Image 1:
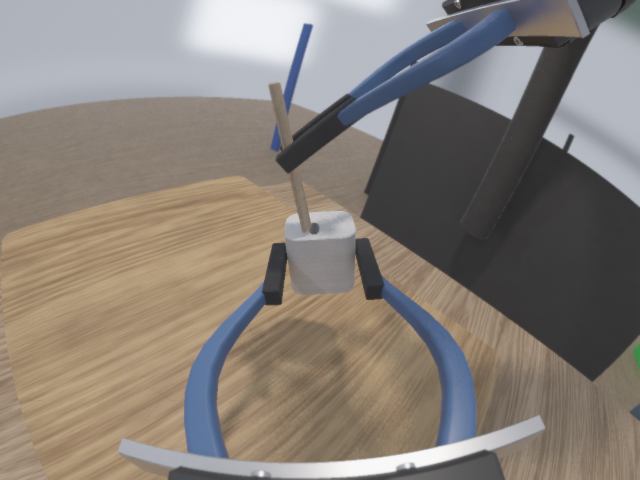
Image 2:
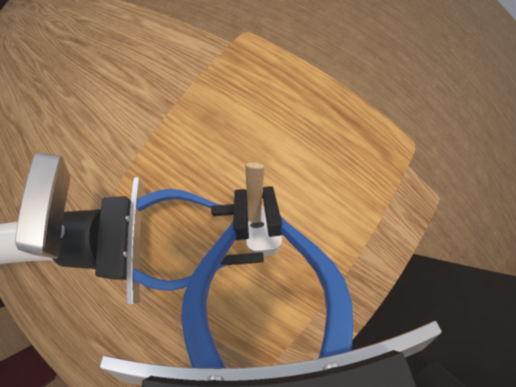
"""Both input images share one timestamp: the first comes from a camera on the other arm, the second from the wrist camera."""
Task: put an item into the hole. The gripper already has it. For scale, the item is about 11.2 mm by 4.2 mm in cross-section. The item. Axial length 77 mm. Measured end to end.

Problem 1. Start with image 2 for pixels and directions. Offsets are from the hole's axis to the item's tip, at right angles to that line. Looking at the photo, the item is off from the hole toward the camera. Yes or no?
No

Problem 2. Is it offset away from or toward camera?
Away

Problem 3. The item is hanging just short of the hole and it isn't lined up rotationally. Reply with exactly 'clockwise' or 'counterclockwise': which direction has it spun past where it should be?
clockwise

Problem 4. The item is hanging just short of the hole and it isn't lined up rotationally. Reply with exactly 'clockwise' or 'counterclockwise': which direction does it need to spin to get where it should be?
counterclockwise

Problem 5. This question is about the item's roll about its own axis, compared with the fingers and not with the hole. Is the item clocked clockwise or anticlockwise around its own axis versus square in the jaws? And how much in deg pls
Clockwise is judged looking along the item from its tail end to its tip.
Clockwise, 14°

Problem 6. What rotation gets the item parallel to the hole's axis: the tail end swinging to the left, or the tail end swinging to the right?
Left

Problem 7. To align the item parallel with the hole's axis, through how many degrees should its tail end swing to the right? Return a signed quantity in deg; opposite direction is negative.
-3

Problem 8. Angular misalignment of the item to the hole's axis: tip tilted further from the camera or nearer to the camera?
Nearer

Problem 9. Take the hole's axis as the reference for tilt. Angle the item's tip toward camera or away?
away
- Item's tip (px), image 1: (307, 229)
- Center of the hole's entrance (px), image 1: (314, 228)
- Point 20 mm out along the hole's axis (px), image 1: (311, 194)
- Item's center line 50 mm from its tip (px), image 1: (286, 136)
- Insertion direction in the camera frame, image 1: [0.05, 0.84, 0.55]
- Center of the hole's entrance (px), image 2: (257, 224)
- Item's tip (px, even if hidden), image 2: (254, 220)
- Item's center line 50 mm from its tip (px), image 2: (254, 189)
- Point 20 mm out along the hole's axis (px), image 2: (256, 217)
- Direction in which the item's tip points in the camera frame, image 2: [-0.02, 0.52, 0.86]
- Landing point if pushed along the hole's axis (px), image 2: (254, 220)
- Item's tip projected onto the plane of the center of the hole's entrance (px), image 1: (307, 230)
